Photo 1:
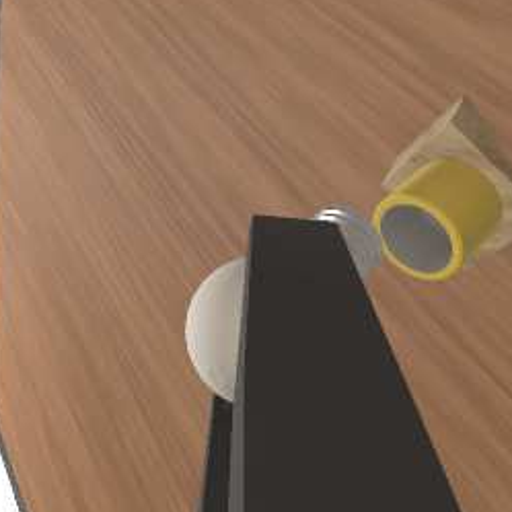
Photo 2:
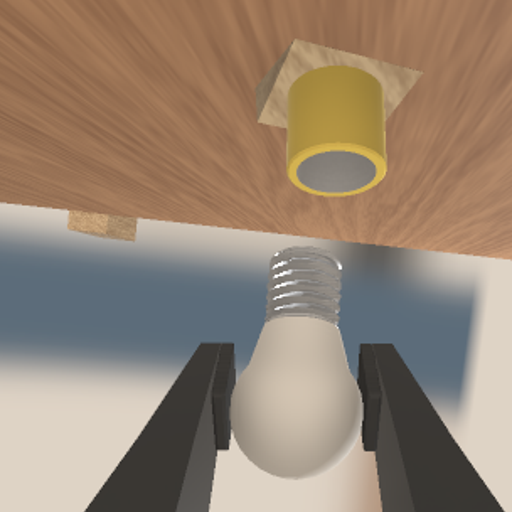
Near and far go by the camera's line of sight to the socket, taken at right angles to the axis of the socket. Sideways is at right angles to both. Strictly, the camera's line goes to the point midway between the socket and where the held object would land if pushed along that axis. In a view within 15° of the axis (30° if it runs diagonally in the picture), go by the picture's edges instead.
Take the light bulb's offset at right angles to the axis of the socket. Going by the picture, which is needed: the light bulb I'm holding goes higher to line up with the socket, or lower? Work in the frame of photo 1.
lower

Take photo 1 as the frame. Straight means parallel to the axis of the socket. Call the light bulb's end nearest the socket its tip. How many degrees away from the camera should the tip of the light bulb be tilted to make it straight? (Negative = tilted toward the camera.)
-5°

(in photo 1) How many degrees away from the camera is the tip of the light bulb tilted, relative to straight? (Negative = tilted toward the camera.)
5°

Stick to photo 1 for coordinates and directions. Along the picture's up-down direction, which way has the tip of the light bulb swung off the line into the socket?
Upward

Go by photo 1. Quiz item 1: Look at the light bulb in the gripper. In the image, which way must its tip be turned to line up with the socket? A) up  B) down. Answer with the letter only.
B

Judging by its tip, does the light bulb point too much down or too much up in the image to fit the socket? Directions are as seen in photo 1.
up
